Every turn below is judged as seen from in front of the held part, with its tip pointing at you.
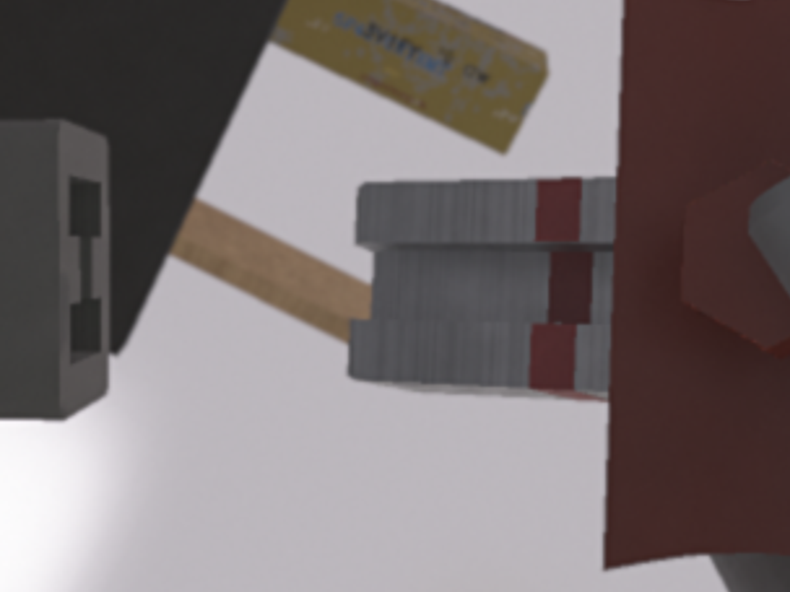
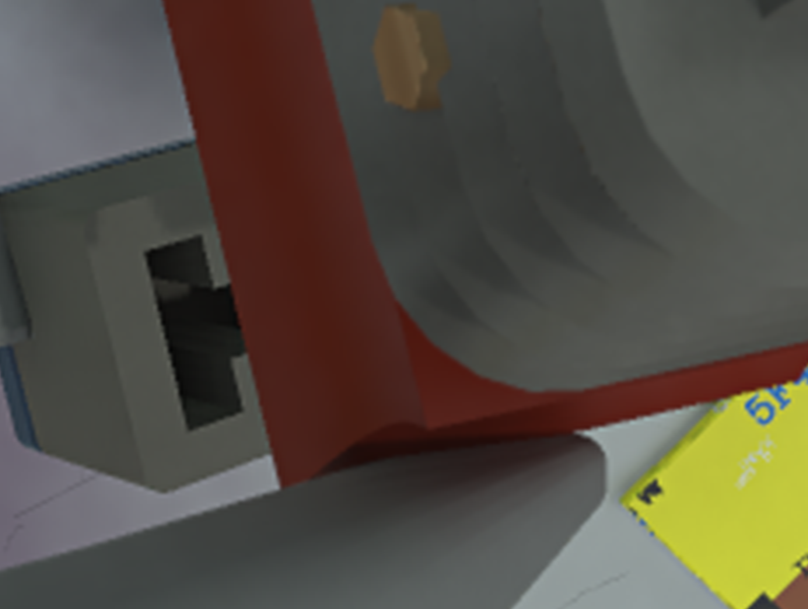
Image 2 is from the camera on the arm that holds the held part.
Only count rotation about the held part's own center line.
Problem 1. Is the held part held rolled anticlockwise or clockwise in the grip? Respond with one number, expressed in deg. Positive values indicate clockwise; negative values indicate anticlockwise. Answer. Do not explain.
+8
